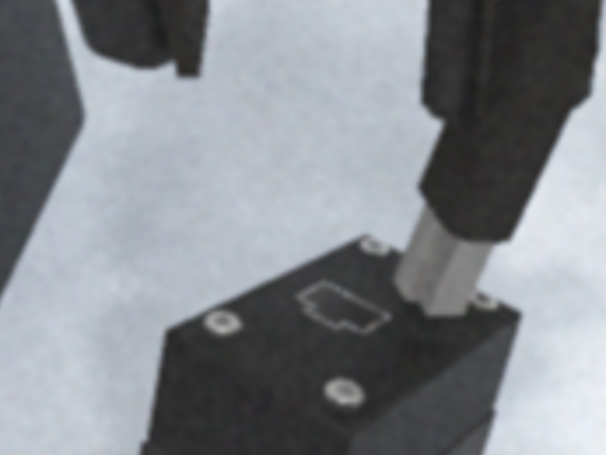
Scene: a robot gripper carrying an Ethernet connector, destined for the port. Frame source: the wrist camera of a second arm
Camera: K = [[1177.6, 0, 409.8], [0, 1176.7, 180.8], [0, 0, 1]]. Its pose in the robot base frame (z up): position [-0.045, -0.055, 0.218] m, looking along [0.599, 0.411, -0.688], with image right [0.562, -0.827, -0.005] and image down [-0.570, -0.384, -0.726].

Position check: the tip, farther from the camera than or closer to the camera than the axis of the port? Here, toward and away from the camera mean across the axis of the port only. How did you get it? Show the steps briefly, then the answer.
Tip at (429, 292), port at (343, 307)
Gap along the axis ≈ 3.0 mm
Pushed straight in, it lands at (425, 308)
Its miss has a component of 18.9 px farther from the camera
Scale that way ≈ 3.11 px/mm
Offset = 18.9 / 3.11 = 6.1 mm
=> farther
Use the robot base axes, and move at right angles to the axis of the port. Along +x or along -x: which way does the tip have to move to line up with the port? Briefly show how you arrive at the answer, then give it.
Move right ≈ -12.4 mm, along [0.40, -0.90, -0.18]
Move farther from the camera ≈ -6.1 mm, along [0.82, 0.44, -0.37]
x: -12.4 × 0.4 + -6.1 × 0.82 = -10.0 mm
=> -x
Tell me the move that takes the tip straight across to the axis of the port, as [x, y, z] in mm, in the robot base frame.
[-10.0, 8.5, 4.4]
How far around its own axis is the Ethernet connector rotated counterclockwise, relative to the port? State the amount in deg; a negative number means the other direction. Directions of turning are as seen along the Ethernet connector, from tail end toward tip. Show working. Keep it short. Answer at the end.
Across its tip, its midline runs from (405, 291) to (452, 292)
Matched to the port, that would run from (415, 301) to (443, 283)
So it's rolled about 32° clockwise
=> -32
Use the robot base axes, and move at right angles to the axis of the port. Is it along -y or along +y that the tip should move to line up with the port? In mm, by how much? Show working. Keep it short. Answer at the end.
Move right ≈ -12.4 mm, along [0.40, -0.90, -0.18]
Move farther from the camera ≈ -6.1 mm, along [0.82, 0.44, -0.37]
y: -12.4 × -0.9 + -6.1 × 0.44 = 8.5 mm
=> +y, 8.5 mm
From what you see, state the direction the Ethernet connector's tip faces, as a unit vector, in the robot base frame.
[-0.39, 0.15, -0.91]
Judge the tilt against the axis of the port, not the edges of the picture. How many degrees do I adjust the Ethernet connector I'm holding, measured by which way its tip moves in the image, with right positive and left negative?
7°
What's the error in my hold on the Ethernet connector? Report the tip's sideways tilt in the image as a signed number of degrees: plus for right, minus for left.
-7°
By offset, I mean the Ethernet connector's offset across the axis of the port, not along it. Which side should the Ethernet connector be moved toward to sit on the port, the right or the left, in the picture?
left
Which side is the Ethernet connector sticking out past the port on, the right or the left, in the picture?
right
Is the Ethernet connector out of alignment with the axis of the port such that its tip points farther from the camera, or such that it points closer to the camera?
farther
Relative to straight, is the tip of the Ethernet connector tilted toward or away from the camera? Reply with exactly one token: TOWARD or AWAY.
AWAY
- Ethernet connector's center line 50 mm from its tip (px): (553, 8)
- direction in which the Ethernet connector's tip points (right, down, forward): [-0.34, 0.83, 0.45]
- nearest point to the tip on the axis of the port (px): (347, 290)
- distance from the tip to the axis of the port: 13.8 mm
